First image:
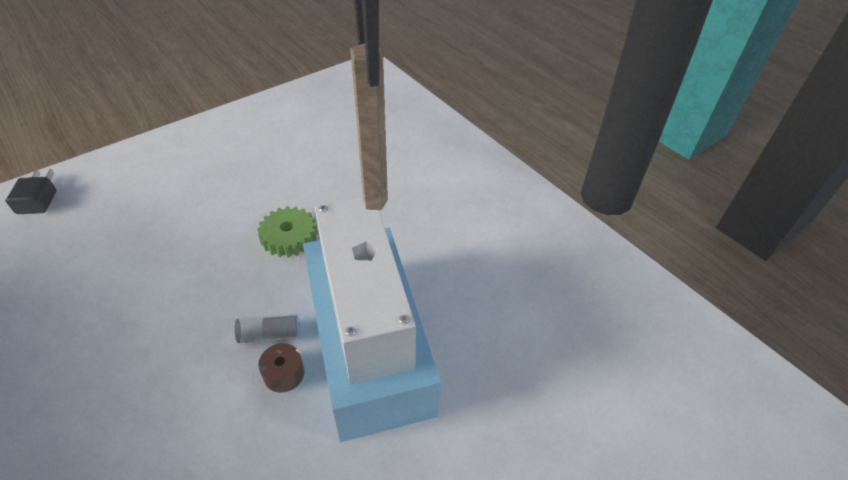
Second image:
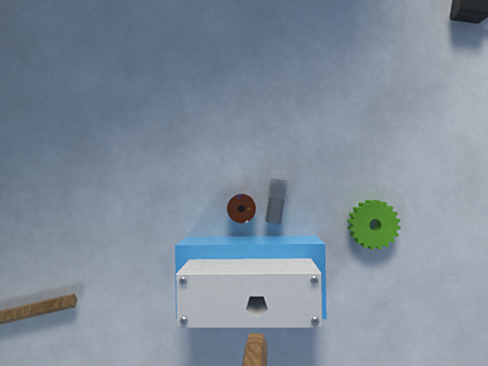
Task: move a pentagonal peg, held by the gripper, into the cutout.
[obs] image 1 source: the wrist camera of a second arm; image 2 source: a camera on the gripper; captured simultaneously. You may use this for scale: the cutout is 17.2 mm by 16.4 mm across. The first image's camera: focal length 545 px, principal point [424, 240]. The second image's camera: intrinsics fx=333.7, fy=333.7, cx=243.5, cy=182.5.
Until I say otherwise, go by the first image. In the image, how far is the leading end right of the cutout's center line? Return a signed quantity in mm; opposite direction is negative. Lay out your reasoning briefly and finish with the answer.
Leading end at [375, 202], cutout at [364, 251]
Gap along the axis ≈ 41.4 mm
Pushed straight in, it lands at [378, 249]
Its miss has a component of 13.6 px right
Scale that way ≈ 1.58 px/mm
Offset = 13.6 / 1.58 = 8.6 mm
Answer: 8.6
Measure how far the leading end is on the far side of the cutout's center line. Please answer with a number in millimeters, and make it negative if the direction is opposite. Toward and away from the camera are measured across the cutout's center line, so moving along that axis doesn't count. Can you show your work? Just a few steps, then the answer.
The first image: leading end at [375, 202], cutout at [364, 251]
The second image: leading end at [256, 342], cutout at [256, 305]
Let g be the gap along the axis, d the offset away from the first image's camera, and s the offset to the right in the first image
s ≈ 8.6 mm
In the first image it looks 27.7 mm out along the axis: 0.65 g + 0.76 d - 0.01 s = 27.7
In the second image it looks -0.1 mm across the axis (right is positive): 0.99 d - 0.13 s = -0.1
Solving: g = 41.5 mm, d = 1.0 mm
Answer: 1.0
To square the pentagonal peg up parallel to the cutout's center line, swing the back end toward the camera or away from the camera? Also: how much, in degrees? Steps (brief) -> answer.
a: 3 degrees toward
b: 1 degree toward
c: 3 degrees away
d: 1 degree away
If it were straight, the pentagonal peg would be seen about 46° from end-on
It's seen about 43° from end-on
Its back end leans 46 - 43 = 3° toward the camera, so its leading end points away from the camera
Answer: c
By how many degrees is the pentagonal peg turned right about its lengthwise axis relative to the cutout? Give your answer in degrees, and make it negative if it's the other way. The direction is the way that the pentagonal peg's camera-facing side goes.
-1
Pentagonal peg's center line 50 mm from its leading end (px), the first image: [371, 135]
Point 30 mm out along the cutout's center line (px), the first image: [361, 218]
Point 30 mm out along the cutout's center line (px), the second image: [256, 321]
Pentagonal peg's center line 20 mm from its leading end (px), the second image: [254, 358]
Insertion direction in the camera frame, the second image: [0.04, 0.00, 1.00]
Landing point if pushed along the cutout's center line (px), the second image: [256, 317]
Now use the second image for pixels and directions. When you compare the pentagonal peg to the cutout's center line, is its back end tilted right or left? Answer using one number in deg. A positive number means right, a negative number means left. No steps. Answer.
-3
